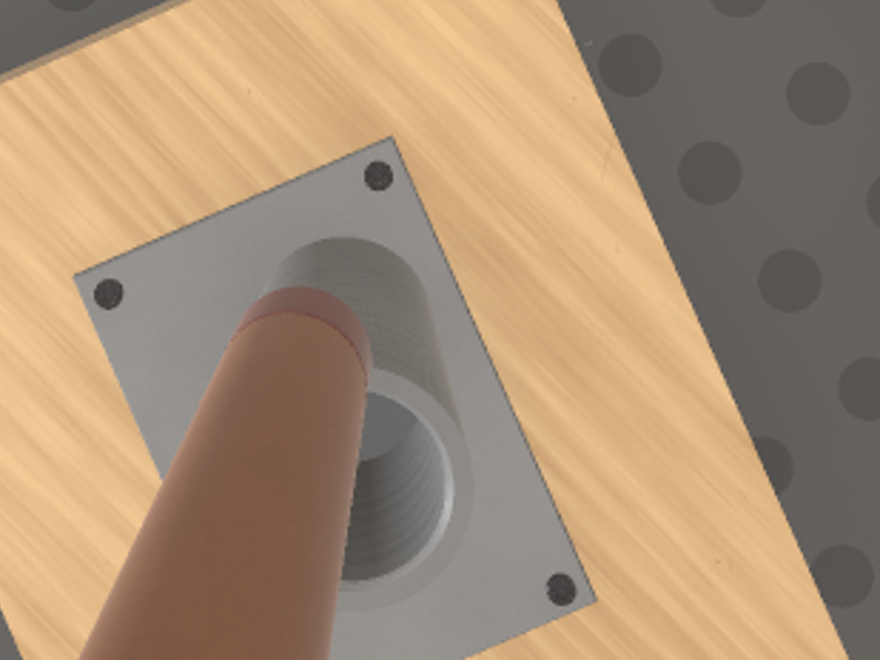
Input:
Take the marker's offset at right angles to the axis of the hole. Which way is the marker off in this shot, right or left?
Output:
It's off to the left.
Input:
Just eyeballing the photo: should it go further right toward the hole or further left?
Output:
It should go further right.
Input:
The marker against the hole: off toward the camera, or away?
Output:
toward the camera
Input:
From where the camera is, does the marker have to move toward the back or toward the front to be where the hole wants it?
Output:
back
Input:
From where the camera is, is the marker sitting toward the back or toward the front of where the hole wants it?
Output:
front
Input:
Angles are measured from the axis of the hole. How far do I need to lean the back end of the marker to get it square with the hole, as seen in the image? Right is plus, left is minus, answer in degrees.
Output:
5.0°
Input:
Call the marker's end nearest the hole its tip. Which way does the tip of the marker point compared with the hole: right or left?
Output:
Right
